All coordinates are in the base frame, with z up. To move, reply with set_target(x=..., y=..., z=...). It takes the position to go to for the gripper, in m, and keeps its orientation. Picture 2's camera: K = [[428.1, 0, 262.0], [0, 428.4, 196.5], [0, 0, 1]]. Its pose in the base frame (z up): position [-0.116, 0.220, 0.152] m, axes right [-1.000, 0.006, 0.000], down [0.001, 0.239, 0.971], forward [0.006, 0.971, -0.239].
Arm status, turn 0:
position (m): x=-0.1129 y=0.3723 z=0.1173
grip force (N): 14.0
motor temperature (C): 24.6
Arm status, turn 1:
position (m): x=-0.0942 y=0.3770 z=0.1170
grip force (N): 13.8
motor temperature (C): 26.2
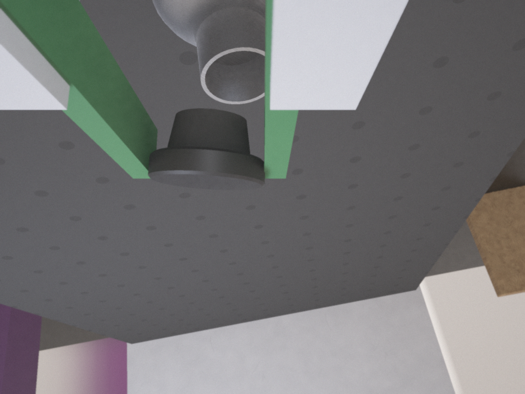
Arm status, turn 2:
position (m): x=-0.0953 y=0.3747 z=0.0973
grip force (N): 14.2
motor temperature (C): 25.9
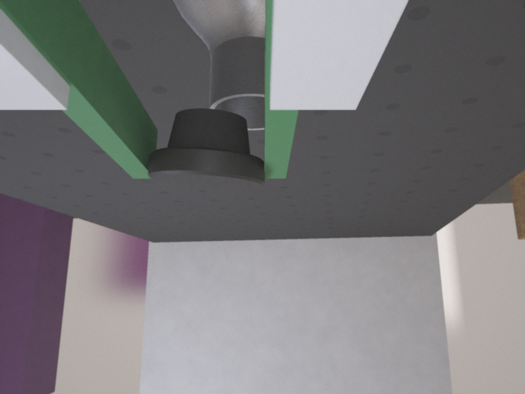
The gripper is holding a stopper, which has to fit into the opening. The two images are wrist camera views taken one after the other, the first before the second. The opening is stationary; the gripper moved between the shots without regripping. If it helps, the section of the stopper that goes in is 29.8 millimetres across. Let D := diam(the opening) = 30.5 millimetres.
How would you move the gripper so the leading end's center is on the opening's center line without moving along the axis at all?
set_target(x=-0.1096, y=0.3882, z=0.0973)

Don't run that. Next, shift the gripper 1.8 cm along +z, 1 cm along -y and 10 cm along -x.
set_target(x=-0.1953, y=0.3647, z=0.1153)

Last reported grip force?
14.2 N
